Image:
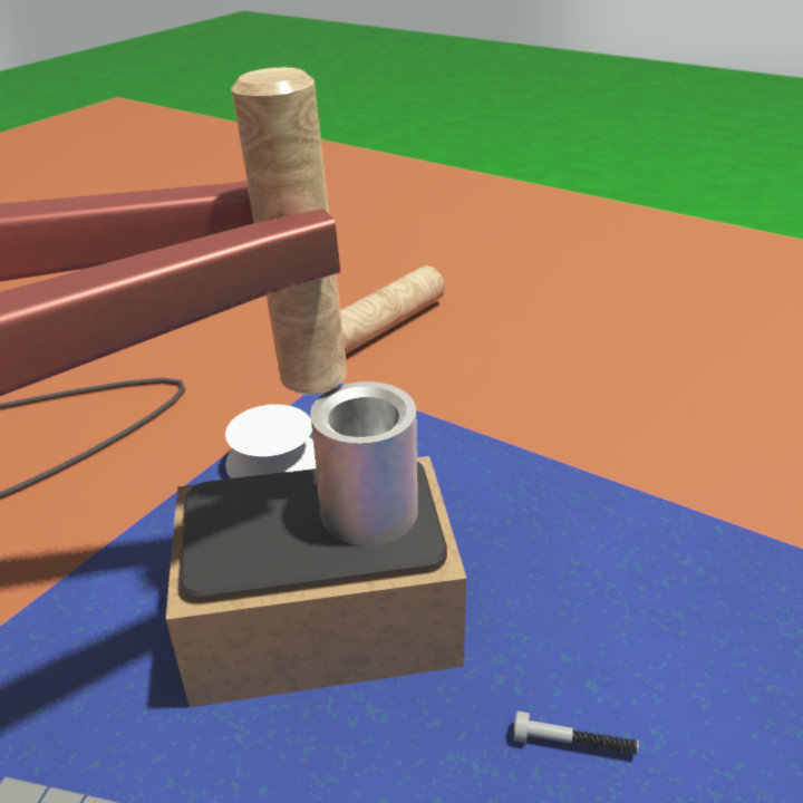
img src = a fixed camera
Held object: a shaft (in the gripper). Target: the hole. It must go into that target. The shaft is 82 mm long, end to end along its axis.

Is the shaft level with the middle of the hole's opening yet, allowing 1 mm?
Yes
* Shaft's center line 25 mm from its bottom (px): (303, 300)
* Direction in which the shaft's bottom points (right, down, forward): [0.06, 0.83, 0.56]
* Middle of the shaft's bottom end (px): (314, 380)
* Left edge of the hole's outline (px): (327, 413)
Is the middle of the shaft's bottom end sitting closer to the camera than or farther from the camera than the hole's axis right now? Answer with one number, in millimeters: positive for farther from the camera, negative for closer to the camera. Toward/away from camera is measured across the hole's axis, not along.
16.0
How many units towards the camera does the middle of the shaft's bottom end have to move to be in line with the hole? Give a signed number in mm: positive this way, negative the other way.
16.0
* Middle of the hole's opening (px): (363, 410)
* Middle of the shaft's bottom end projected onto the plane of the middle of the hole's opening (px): (314, 381)
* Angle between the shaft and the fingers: 90.0 degrees
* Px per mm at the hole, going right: 3.8
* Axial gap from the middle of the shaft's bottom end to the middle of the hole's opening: 0.4 mm
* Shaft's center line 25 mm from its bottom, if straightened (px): (306, 300)
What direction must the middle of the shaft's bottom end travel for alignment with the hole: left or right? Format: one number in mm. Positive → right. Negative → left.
12.5
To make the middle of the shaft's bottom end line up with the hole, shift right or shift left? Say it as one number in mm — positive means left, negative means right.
-12.5
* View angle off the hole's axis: 54.8 degrees
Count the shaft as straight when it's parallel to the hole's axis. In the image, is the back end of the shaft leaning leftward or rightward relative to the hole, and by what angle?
Leftward, 2.0°
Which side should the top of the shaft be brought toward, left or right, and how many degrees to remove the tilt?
Right, 2.0°
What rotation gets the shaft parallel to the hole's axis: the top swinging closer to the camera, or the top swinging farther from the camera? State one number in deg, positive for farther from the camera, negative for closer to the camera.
-0.9
